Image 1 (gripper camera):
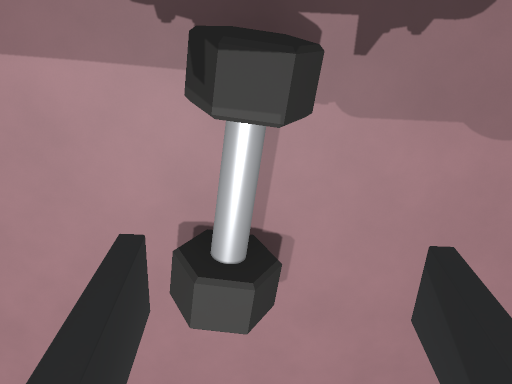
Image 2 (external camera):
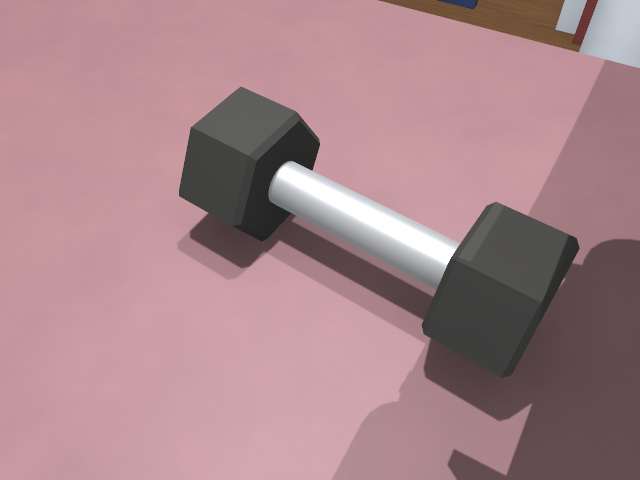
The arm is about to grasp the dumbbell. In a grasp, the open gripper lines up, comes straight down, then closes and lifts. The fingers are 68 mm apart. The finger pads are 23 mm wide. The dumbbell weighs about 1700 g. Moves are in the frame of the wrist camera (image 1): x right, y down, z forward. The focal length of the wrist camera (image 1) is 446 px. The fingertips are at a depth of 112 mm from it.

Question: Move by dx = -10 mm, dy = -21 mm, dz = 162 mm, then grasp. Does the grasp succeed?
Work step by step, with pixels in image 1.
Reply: Open fingertips: (195, 190) and (306, 195)
Their height above the table: 40 mm
Way in: clear.
The fingers overlap it by 4 mm from their tips.
They meet a corner or a slope.
That's too steep for friction to hold.
Answer: No.
